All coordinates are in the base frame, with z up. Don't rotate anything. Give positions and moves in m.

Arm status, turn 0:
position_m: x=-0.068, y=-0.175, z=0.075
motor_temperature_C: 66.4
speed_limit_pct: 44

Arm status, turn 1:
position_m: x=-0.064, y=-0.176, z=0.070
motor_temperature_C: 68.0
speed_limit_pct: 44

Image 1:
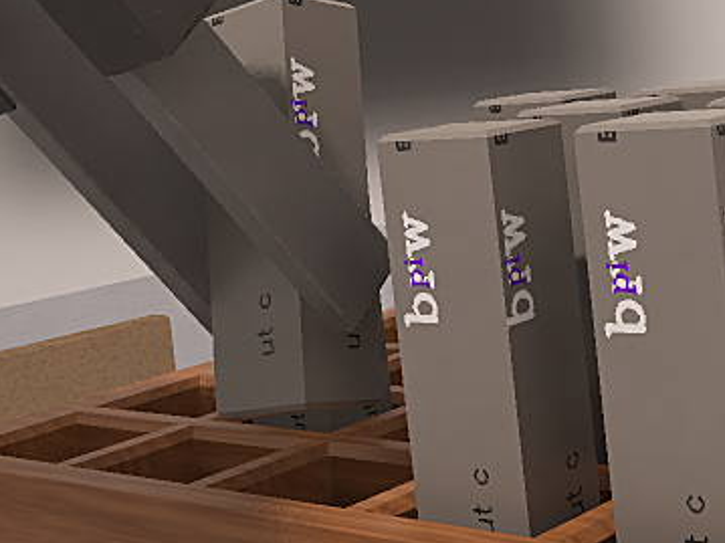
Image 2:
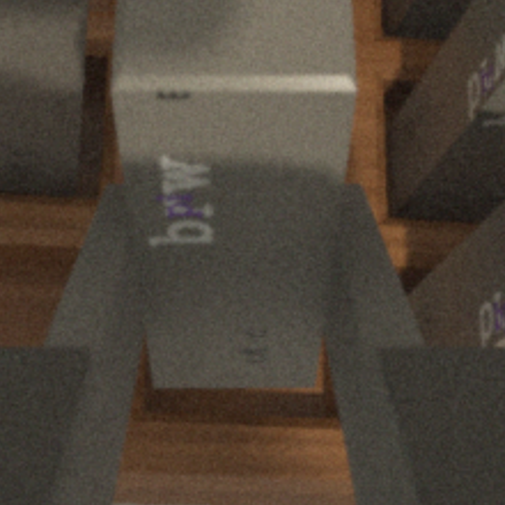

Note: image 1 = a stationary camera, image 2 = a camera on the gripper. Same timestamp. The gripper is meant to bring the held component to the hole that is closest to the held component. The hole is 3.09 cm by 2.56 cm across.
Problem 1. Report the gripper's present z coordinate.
0.070 m
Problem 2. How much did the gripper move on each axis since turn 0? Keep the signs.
x=0.004, y=-0.001, z=-0.005
